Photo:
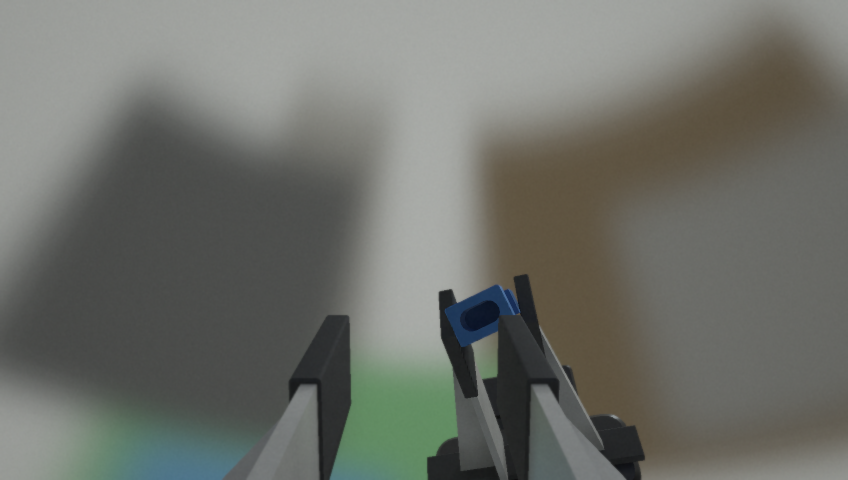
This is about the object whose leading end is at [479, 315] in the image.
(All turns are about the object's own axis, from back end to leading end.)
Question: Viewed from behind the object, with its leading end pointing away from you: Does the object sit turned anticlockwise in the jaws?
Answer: no
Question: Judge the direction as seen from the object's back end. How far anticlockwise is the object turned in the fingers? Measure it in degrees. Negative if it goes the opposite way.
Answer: -14
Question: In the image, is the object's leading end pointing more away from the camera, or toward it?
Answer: toward
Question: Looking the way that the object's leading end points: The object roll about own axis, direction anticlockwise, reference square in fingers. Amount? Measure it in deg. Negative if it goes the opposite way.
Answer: -14
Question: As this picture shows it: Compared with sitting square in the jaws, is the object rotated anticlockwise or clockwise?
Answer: anticlockwise
